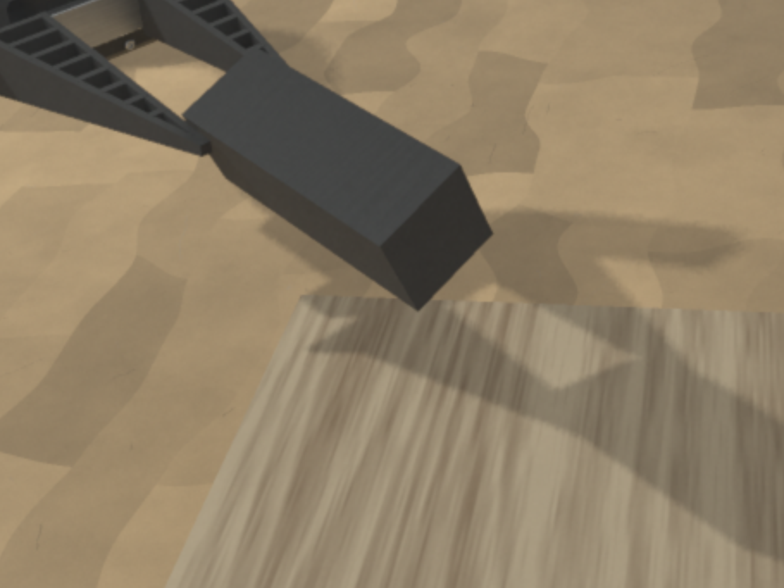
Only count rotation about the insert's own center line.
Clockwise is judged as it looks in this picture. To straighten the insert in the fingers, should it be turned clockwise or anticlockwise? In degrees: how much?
23° clockwise
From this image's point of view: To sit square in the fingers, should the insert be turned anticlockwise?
no
